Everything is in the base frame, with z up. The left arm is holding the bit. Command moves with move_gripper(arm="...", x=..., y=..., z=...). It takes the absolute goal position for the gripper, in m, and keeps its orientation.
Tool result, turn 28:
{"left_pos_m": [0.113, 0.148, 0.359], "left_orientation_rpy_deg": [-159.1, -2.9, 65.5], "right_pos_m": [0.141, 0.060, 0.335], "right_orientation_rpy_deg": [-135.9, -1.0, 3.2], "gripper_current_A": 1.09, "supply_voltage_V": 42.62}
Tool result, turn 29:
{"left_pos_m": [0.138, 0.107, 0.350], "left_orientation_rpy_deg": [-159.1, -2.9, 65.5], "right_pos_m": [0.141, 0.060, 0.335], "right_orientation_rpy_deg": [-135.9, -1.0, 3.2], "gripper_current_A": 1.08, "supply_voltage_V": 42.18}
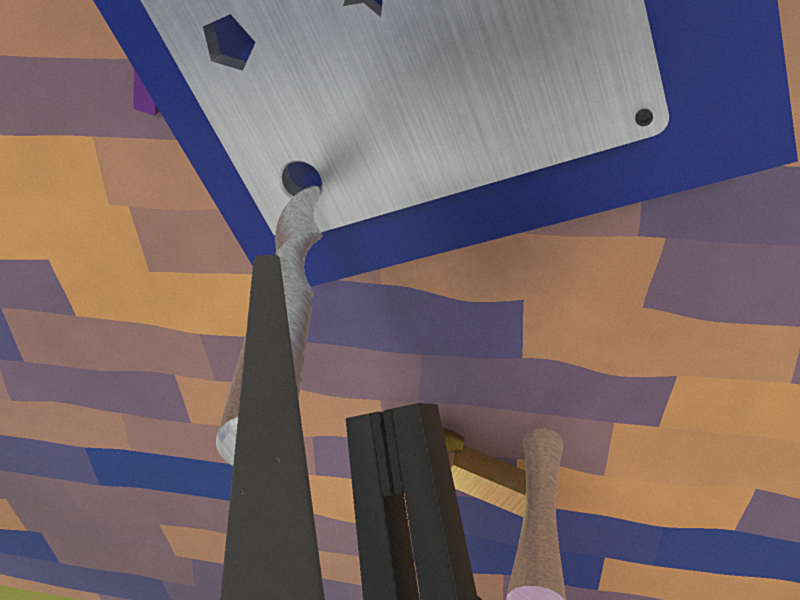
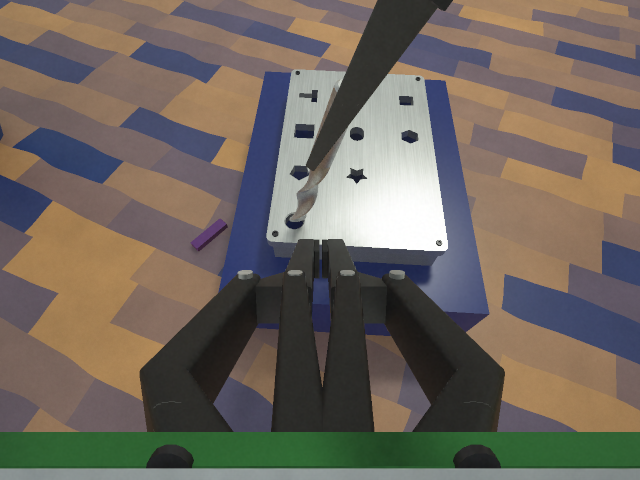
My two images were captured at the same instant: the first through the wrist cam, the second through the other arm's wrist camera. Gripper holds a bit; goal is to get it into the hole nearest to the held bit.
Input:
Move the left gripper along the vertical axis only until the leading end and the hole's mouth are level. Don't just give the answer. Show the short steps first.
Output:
Now at [0.138, 0.107, 0.350]
Move by [0.000, 0.000, -0.008]
x: 0.138 + 0.000 = 0.138
y: 0.107 + 0.000 = 0.107
z: 0.350 - 0.008 = 0.342
Answer: move_gripper(arm="left", x=0.138, y=0.107, z=0.342)
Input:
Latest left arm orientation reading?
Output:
[-159.1, -2.9, 65.5]
